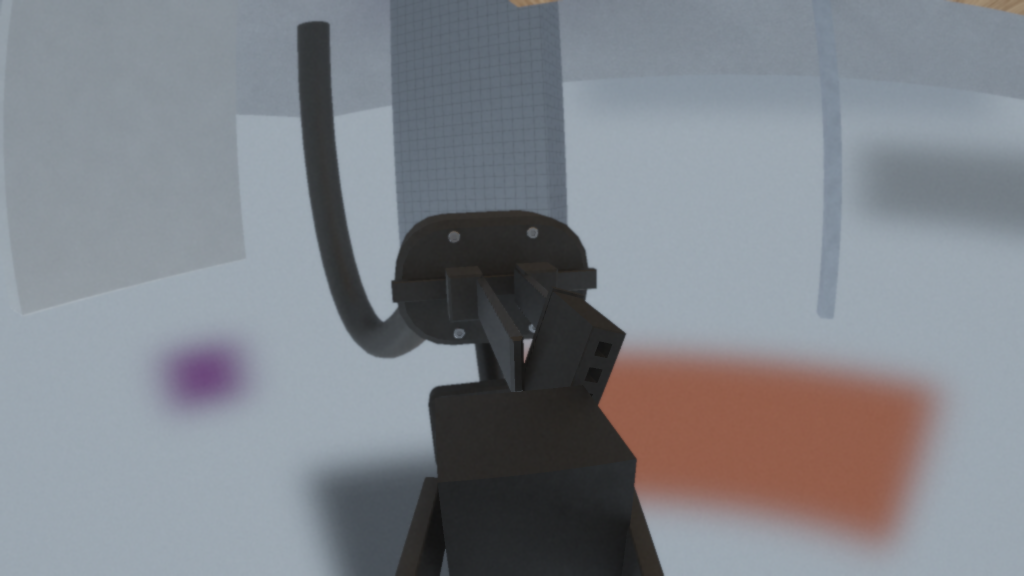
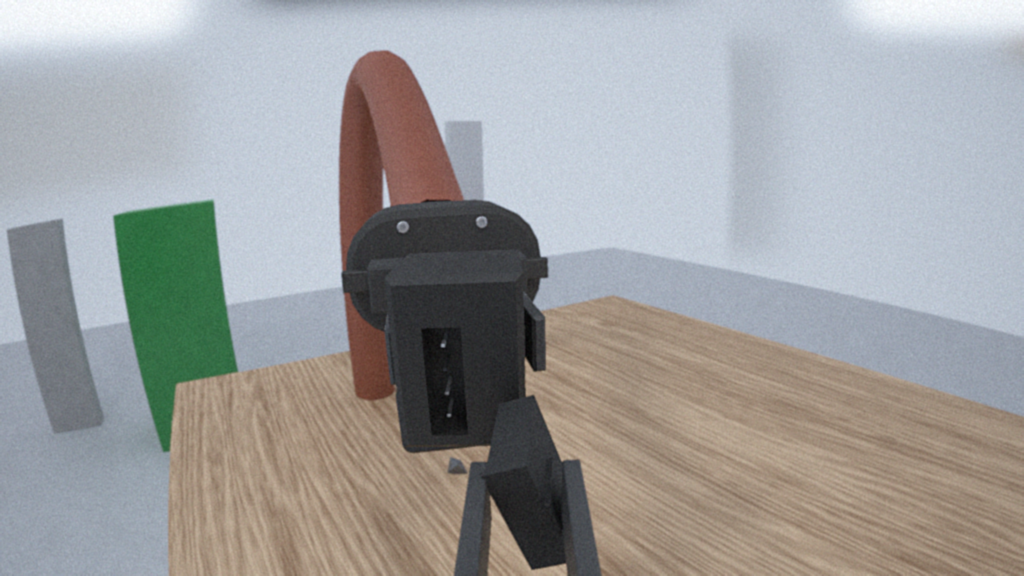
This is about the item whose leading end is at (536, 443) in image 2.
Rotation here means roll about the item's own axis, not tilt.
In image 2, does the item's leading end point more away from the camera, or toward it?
Away

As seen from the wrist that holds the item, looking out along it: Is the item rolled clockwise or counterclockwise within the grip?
Counterclockwise

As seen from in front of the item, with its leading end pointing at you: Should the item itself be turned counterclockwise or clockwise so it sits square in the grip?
Counterclockwise
